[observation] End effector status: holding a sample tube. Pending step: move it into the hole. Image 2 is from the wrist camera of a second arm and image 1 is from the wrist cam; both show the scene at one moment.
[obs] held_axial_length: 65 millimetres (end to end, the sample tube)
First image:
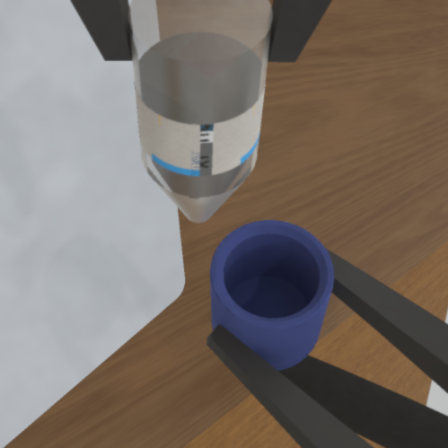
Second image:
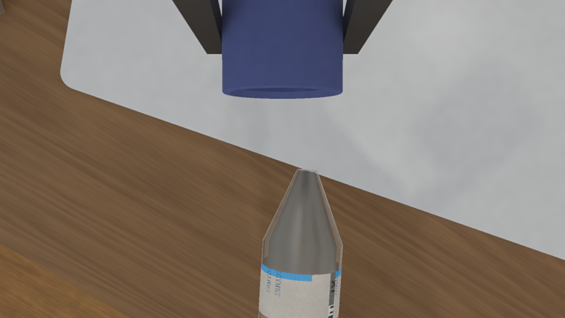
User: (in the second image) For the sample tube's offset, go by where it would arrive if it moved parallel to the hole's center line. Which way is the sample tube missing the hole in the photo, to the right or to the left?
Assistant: It's missing it to the right.

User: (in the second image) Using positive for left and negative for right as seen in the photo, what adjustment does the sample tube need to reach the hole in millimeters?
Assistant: +8 mm

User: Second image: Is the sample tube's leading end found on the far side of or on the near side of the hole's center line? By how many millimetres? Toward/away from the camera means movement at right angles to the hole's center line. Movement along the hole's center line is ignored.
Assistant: Far side, 20 mm

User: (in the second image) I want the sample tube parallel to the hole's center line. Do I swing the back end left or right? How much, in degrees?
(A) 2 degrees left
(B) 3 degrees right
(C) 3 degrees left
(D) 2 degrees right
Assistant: B

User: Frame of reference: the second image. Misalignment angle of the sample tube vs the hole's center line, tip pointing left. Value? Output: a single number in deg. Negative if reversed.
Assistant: -3
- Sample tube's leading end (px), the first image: (198, 212)
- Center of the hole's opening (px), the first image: (271, 271)
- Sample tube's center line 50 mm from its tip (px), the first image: (199, 70)
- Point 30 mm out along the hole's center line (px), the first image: (278, 214)
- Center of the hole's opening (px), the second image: (282, 93)
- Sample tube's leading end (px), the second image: (307, 169)
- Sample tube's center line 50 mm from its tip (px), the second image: (298, 313)
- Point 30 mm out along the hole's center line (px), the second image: (282, 193)
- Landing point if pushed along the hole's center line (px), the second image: (307, 99)
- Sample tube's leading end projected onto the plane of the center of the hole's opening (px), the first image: (200, 257)

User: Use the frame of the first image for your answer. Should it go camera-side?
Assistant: Yes.

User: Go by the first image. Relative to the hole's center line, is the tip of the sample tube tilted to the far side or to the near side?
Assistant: Near side
